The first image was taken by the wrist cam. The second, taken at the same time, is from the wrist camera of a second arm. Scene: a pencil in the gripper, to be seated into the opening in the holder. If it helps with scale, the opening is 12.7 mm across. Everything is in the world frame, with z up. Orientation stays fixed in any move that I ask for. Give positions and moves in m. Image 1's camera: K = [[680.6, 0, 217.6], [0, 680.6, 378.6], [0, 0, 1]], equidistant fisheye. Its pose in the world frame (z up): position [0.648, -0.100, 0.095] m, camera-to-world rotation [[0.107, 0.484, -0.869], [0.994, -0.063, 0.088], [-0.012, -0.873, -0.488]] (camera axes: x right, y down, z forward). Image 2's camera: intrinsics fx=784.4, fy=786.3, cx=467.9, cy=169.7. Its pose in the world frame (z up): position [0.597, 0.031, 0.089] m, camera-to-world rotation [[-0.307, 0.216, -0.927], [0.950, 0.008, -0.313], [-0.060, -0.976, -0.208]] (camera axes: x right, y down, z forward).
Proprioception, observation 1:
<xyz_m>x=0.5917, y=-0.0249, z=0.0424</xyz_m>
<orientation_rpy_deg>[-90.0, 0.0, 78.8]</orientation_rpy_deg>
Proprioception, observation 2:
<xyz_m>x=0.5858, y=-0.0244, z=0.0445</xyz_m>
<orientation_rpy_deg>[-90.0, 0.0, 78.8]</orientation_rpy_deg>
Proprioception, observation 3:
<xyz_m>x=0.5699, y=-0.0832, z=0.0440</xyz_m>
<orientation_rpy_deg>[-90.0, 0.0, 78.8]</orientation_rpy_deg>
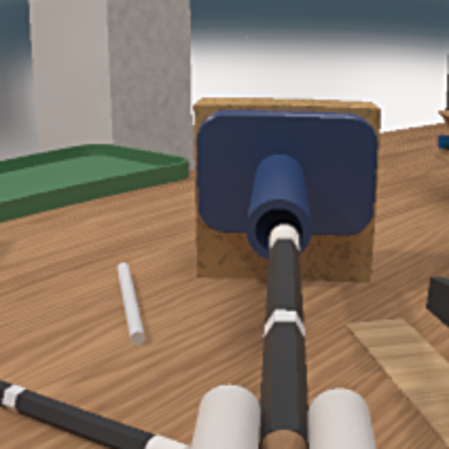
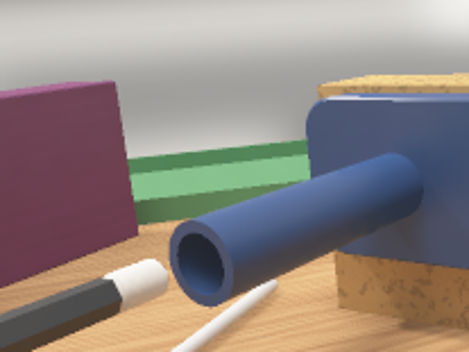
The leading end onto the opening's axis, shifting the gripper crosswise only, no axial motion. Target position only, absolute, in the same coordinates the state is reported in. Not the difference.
x=0.5696, y=-0.0846, z=0.0426
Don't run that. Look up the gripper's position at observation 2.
x=0.5858, y=-0.0244, z=0.0445
